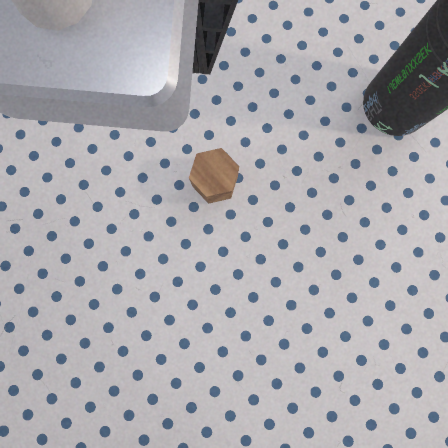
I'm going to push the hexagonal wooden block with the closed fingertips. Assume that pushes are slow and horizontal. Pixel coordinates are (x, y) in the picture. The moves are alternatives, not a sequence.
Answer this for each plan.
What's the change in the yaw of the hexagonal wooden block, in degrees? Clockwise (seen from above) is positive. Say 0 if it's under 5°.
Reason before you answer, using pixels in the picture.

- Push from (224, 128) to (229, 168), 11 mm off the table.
Center of mass: (214, 177)
Looking along the push, its line passes 12 mm left of the center of mass.
Pushing on the left turns it clockwise.
Answer: 23

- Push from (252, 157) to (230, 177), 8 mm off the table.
Center of mass: (214, 177)
Looking along the push, its line passes 7 mm left of the center of mass.
Pushing on the left turns it clockwise.
Answer: 25

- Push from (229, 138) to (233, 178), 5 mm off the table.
Center of mass: (214, 177)
Looking along the push, its line passes 14 mm left of the center of mass.
Pushing on the left turns it clockwise.
Answer: 34

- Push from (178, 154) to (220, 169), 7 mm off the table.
Center of mass: (214, 177)
Looking along the push, its line passes 9 mm left of the center of mass.
Pushing on the left turns it clockwise.
Answer: 32
